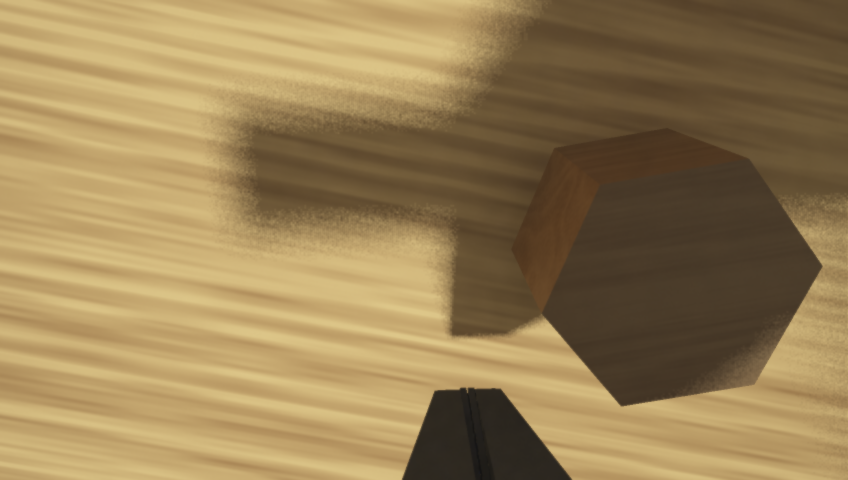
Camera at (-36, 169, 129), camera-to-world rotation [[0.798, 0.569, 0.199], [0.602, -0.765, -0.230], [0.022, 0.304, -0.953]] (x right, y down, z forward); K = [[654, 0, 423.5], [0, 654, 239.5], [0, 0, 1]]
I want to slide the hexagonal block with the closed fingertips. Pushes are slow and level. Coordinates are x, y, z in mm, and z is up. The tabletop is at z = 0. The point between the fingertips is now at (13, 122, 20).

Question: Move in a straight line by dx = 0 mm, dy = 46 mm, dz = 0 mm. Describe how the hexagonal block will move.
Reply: It slides, and turns clockwise by about 35° (seen from above).
